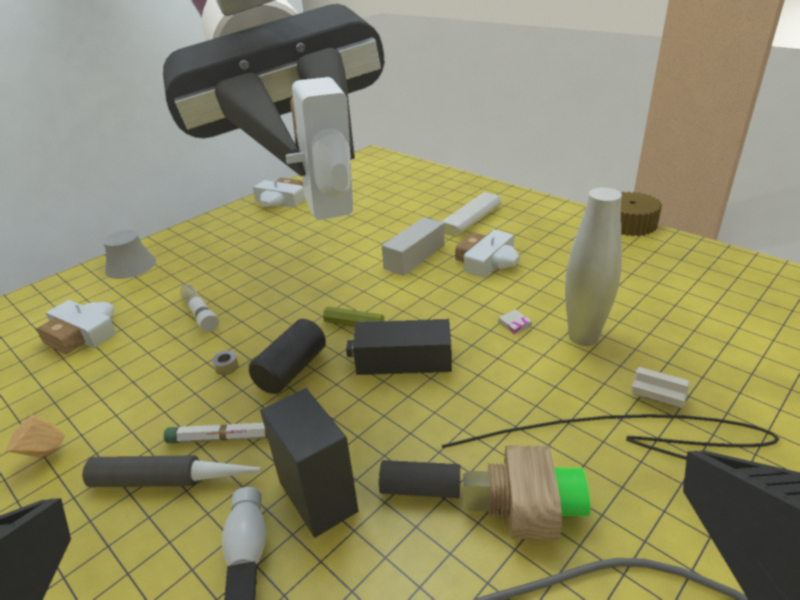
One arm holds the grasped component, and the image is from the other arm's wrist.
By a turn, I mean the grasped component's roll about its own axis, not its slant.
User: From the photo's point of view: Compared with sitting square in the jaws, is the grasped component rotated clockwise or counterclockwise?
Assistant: Clockwise
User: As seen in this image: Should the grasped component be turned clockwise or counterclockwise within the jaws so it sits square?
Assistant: Counterclockwise
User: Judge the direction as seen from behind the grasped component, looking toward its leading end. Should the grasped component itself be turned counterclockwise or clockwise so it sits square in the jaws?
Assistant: Clockwise
